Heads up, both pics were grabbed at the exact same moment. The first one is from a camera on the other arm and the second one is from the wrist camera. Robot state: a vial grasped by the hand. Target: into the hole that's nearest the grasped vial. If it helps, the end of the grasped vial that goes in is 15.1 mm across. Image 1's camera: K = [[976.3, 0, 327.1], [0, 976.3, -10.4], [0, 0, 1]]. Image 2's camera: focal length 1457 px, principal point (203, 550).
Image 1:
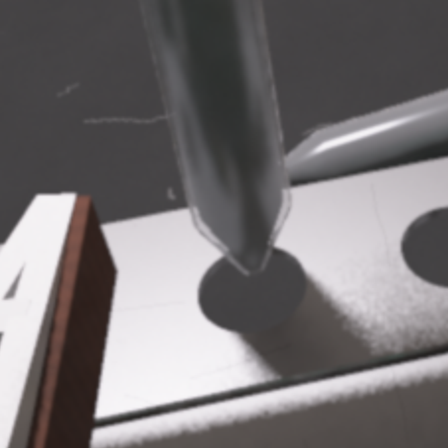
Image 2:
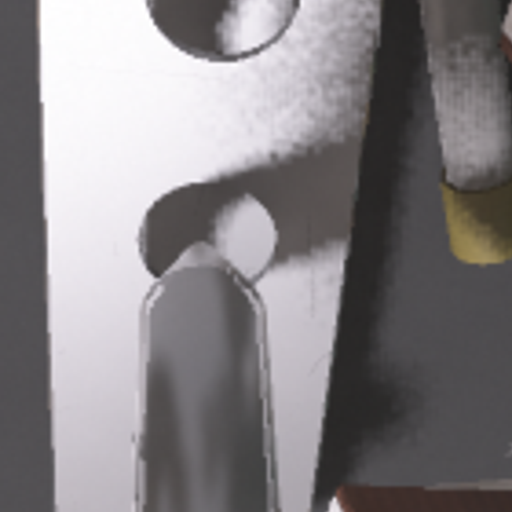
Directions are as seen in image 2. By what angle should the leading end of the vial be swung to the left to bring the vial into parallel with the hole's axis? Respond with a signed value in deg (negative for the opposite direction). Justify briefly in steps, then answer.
Leading end at (201, 254)
30 mm back along its center line: (204, 408)
If it were straight, that would be at (194, 409)
The difference has a component of 10.3 px to the right
At about 9.08 px/mm, that's 10.3 / 9.08 = 1.1 mm
Its back end leans asin(1.1 / 30) = 2° that way, so its leading end points to the left
Answer: -2
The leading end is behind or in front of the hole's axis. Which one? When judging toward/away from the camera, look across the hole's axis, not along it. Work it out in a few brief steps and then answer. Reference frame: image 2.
Image 2: leading end at (201, 254), hole at (207, 242)
Image 1: leading end at (252, 266), hole at (252, 286)
Let g be the gap along the axis, d the offset away from image 2's camera, and s the offset to the right in image 2
s ≈ -0.6 mm
In image 2 it looks 1.5 mm out along the axis: 0.55 g + 0.83 d = 1.5
In image 1 it looks 0.8 mm across the axis (right is positive): -1.0 d - 0.05 s = 0.8
Solving: g = 3.9 mm, d = -0.8 mm
Answer: in front
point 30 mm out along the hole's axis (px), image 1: (221, 143)
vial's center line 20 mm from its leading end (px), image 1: (235, 174)
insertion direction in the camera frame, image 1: [0.10, 0.84, 0.53]
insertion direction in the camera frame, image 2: [0.03, -0.71, 0.70]
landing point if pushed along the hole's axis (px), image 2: (202, 237)
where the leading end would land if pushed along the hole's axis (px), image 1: (256, 282)
